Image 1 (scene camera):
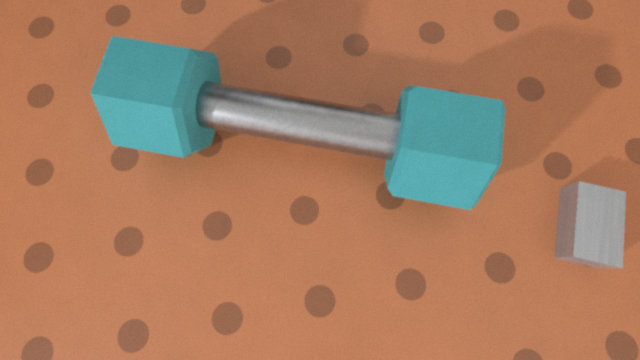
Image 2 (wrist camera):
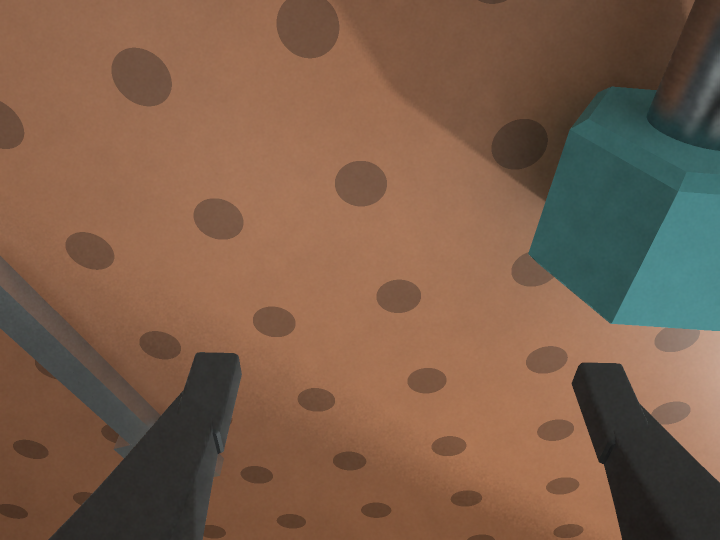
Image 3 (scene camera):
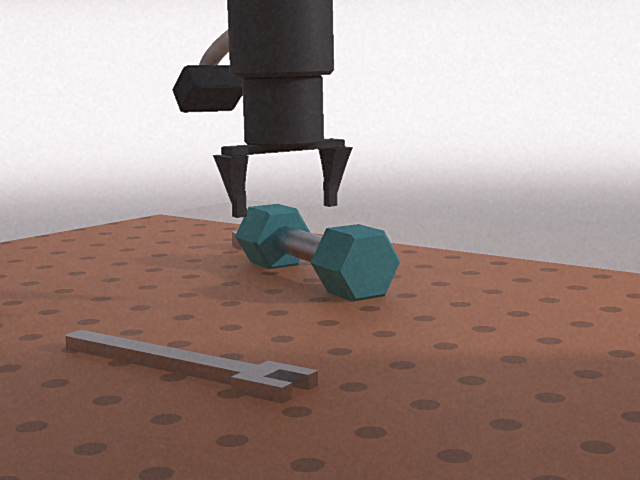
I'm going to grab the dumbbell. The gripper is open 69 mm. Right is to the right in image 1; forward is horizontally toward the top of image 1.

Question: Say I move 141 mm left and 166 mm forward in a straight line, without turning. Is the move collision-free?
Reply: Yes.
